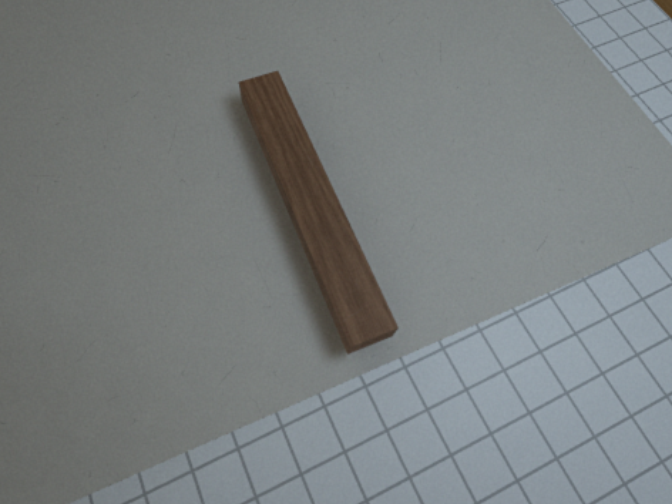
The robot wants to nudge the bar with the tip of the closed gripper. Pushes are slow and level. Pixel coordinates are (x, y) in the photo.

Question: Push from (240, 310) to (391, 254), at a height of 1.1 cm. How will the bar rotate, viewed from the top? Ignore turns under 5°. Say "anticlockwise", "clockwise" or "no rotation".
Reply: anticlockwise
